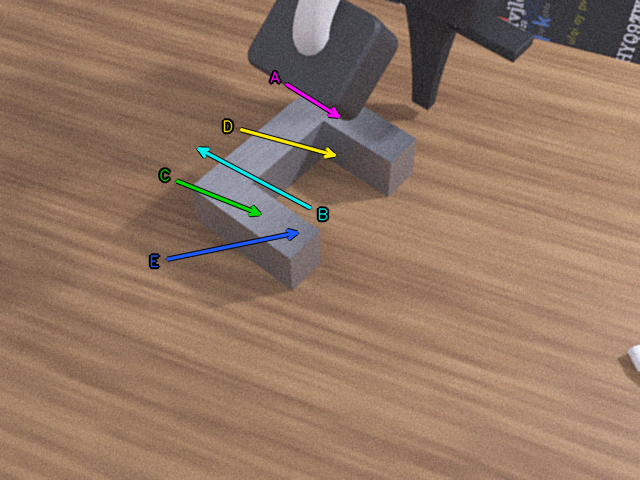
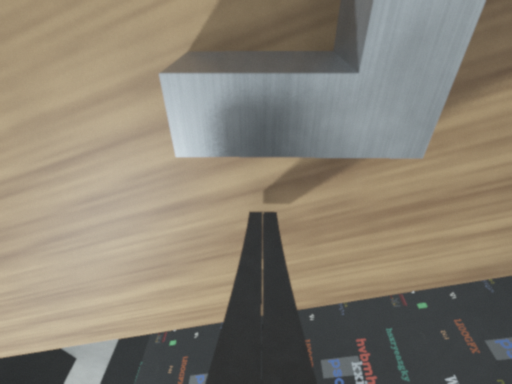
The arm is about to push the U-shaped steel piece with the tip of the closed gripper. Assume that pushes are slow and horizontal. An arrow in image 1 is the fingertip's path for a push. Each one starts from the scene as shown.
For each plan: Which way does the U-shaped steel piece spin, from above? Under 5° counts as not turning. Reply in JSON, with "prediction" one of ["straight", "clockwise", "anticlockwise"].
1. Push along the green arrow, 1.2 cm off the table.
{"prediction": "anticlockwise"}
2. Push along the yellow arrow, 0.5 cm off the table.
{"prediction": "clockwise"}
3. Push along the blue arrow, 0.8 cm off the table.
{"prediction": "anticlockwise"}
